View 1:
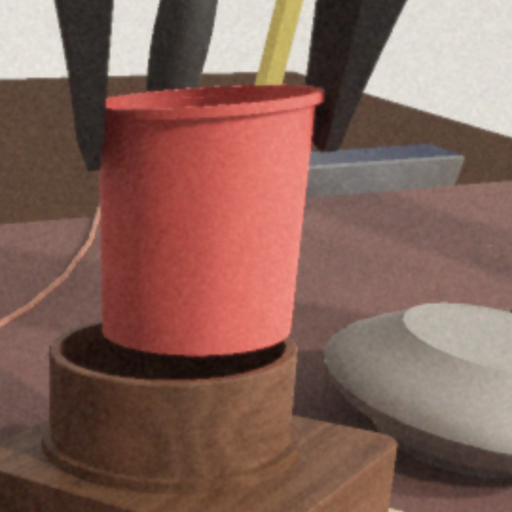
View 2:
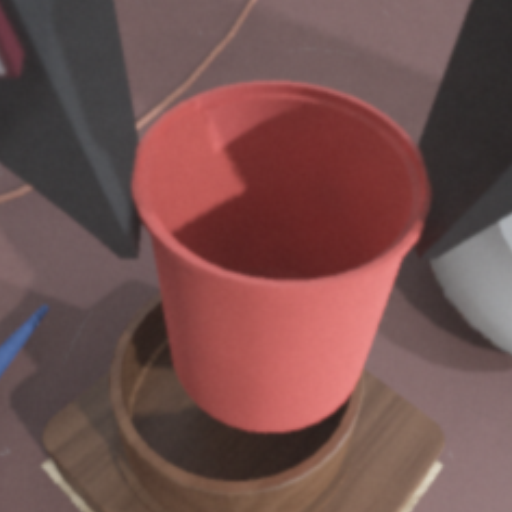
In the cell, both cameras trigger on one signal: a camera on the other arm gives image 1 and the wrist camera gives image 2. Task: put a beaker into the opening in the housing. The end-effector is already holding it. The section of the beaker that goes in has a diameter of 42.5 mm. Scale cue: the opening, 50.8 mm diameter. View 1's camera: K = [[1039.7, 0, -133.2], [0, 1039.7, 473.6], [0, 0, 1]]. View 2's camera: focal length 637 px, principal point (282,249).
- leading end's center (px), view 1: (193,327)
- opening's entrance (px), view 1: (169,345)
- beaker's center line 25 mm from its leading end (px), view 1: (198,221)
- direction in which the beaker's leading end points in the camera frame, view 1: [0.08, 0.91, 0.40]
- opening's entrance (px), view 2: (238,366)
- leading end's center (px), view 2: (268,342)
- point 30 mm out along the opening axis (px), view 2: (239,283)
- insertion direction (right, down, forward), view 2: [-0.06, 0.65, 0.76]
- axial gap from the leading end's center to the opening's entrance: 2.3 mm
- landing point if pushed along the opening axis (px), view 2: (267,347)
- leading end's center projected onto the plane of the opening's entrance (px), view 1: (193,337)

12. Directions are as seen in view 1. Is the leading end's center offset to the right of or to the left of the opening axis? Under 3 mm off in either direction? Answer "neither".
right

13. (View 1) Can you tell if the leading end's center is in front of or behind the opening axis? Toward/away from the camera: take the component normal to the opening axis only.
behind

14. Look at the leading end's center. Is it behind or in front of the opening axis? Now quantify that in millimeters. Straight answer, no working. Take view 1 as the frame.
6.2 mm behind

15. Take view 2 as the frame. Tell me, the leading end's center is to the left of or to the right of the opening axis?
right
